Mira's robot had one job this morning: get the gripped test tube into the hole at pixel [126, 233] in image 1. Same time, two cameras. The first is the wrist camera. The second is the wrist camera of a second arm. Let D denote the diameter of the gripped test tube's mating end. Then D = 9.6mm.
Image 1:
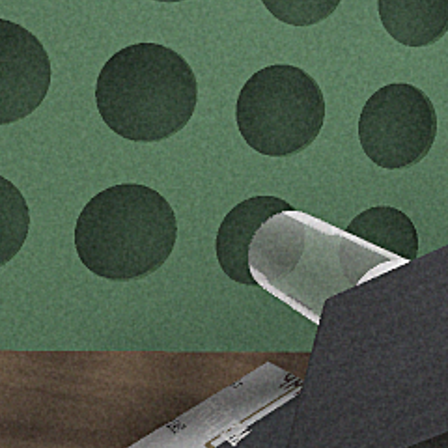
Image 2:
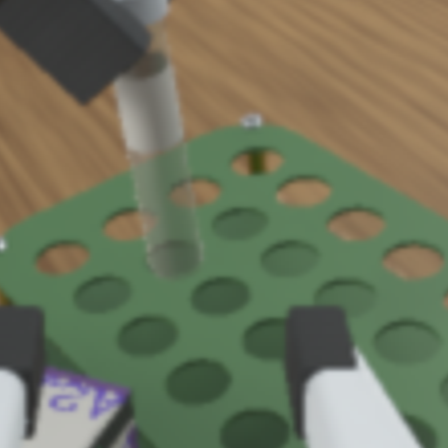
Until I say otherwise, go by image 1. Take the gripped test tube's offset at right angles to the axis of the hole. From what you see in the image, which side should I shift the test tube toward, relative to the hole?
The left

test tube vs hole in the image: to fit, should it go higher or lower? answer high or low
low
